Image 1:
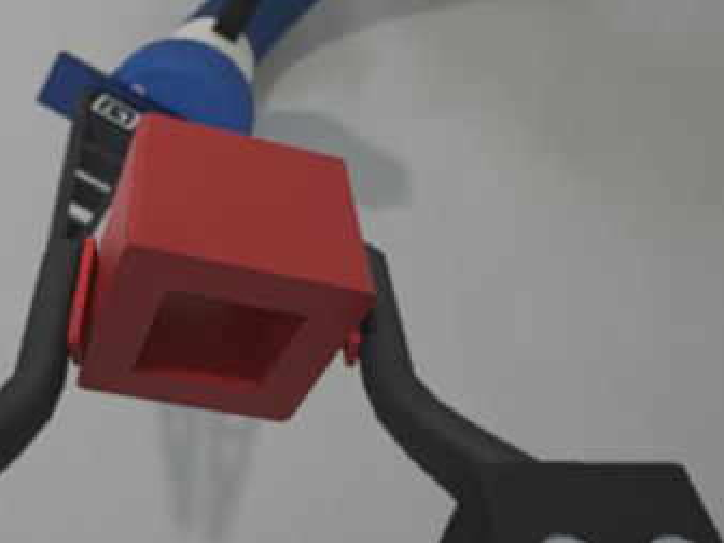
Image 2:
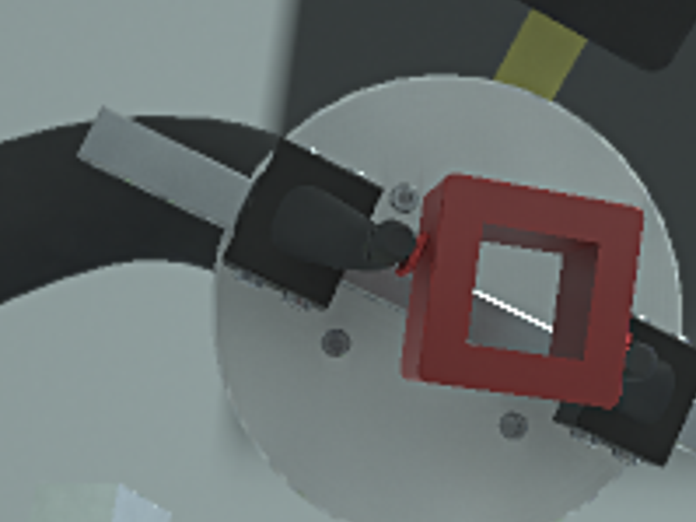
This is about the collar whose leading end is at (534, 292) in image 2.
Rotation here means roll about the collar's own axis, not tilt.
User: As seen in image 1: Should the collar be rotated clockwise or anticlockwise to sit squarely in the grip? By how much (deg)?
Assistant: Anticlockwise, 17°
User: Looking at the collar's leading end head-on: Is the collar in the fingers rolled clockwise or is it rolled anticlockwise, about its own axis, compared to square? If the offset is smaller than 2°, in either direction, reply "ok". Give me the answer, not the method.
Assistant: Anticlockwise
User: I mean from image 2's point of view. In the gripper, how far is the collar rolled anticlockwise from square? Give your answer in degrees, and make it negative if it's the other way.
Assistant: 17
